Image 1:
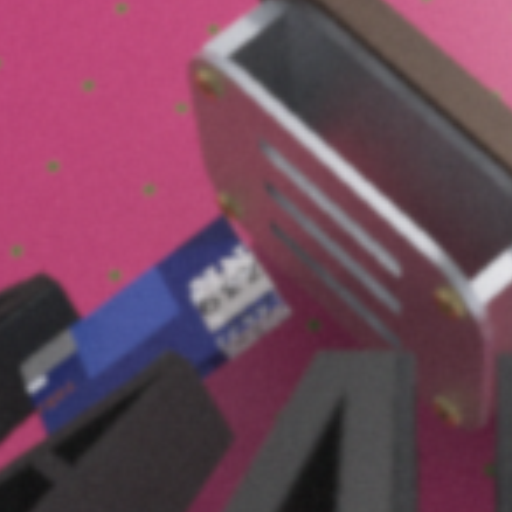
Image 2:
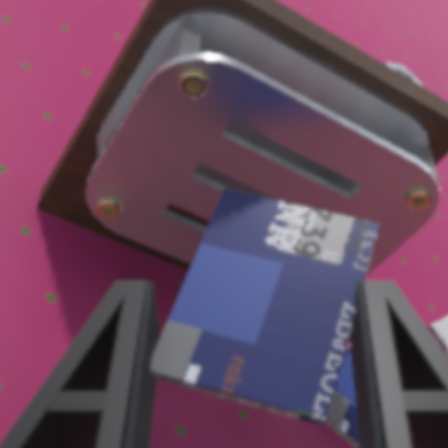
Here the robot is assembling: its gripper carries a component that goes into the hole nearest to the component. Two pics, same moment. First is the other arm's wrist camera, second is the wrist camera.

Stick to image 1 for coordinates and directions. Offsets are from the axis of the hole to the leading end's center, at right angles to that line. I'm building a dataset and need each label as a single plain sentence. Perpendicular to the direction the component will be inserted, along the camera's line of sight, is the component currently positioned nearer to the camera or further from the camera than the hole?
It is positioned nearer to the camera.
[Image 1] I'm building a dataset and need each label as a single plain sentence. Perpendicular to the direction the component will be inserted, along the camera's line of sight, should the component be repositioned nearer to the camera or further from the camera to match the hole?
It should be repositioned further from the camera.
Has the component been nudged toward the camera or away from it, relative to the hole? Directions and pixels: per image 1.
Toward it
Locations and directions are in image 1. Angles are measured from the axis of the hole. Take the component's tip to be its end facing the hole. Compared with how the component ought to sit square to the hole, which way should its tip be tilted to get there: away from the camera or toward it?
Away from the camera
